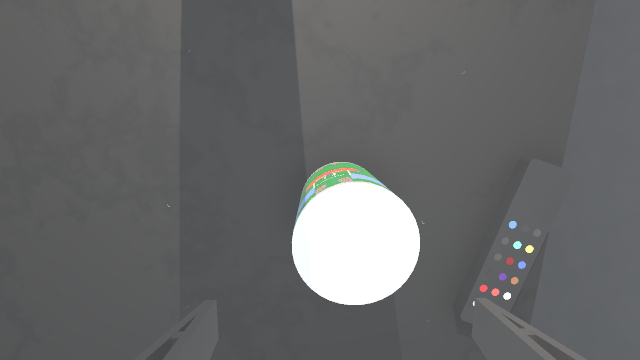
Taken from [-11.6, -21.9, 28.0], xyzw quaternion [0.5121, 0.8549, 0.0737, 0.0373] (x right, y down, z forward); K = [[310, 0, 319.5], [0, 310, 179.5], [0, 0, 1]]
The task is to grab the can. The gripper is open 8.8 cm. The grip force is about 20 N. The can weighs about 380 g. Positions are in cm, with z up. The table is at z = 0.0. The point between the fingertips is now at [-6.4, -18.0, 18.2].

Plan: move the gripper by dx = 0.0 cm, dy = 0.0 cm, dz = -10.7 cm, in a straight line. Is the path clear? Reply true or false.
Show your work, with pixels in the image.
Path of the gripper's tip: [345, 318] to [331, 223]
Height above the table: 18.2 cm to 7.5 cm
After 7.3 cm, a finger hits the can at [410, 229].
Answer: false

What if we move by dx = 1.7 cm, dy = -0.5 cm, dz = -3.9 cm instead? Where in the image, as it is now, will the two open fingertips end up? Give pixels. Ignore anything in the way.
[217, 294] and [403, 292]

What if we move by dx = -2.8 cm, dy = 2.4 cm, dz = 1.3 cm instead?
[318, 305] and [614, 302]
